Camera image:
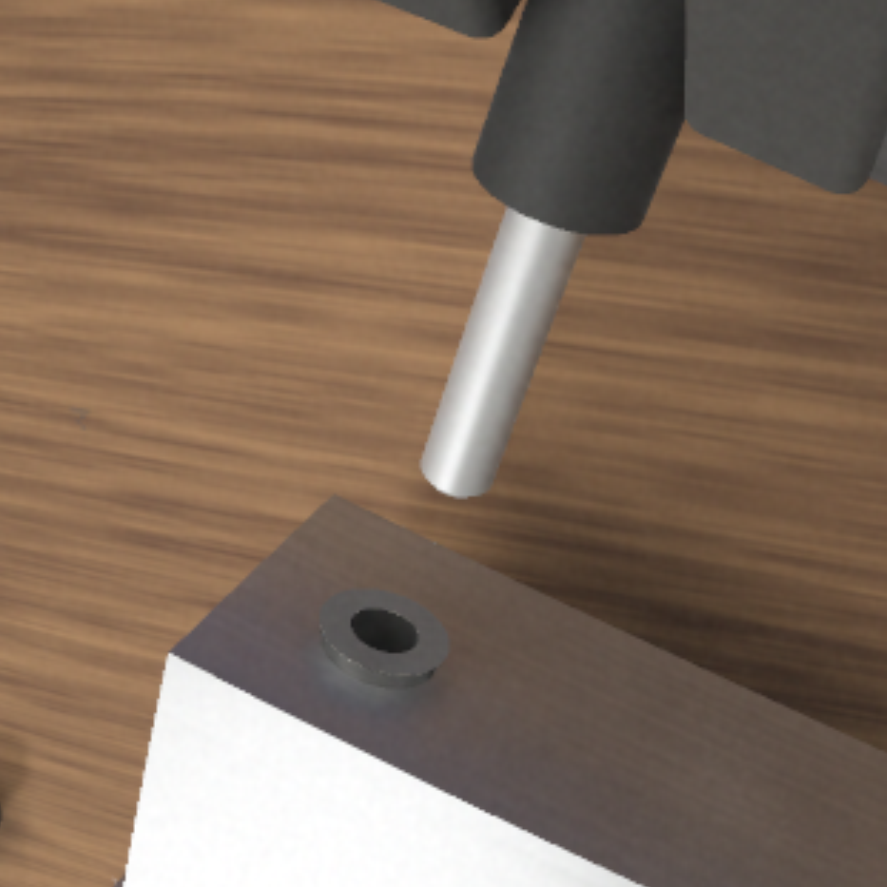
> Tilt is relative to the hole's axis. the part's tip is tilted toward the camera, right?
no
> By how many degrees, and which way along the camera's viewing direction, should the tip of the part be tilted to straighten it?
6° toward the camera
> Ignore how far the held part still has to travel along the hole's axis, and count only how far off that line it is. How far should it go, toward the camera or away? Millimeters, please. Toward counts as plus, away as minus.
-7.6 mm
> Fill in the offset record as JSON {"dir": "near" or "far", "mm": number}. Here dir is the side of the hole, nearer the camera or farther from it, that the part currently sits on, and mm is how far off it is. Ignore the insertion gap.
{"dir": "near", "mm": 7.6}
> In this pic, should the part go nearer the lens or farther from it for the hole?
Farther
